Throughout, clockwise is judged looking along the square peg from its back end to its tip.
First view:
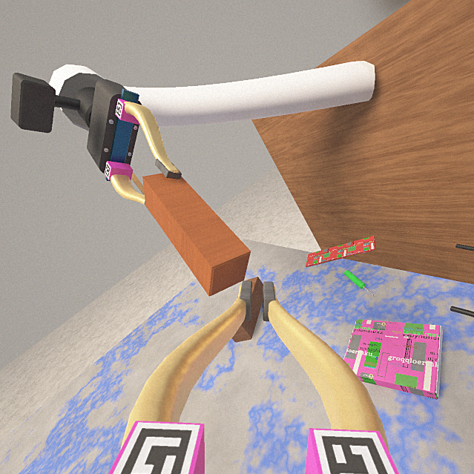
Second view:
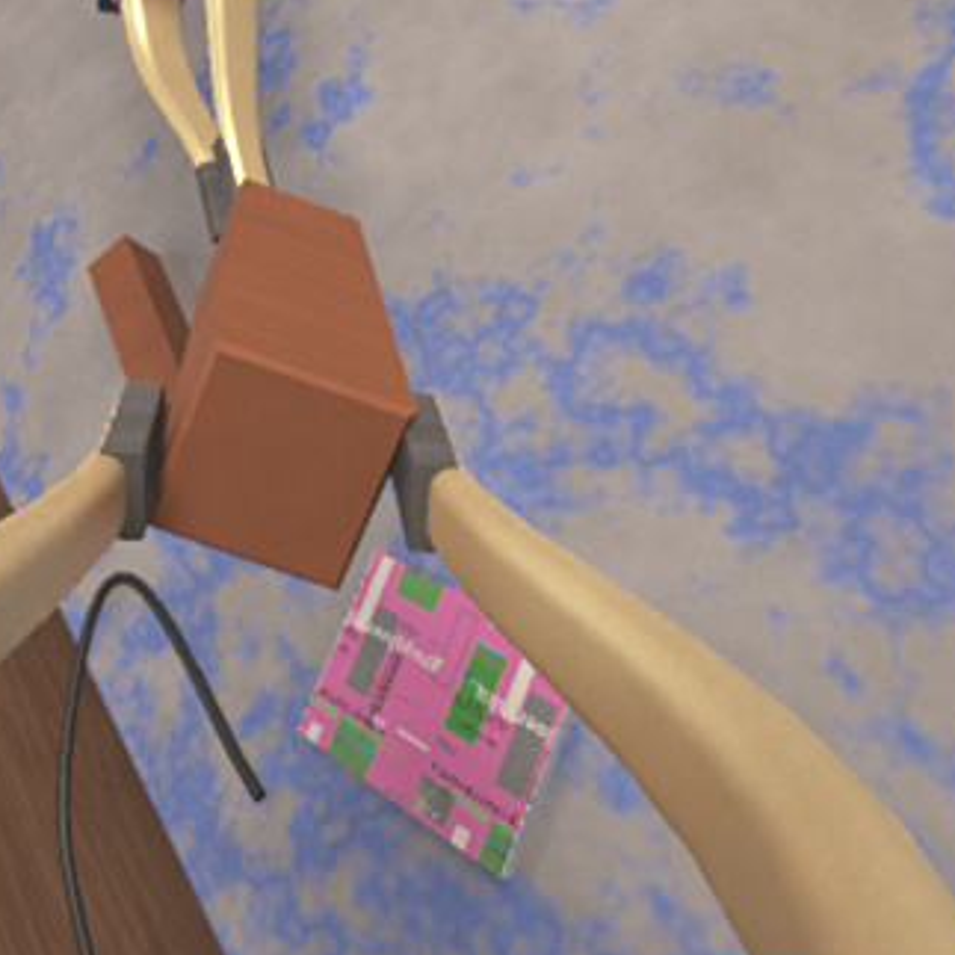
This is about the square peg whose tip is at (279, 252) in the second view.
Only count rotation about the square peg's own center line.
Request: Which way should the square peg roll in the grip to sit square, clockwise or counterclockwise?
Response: Counterclockwise
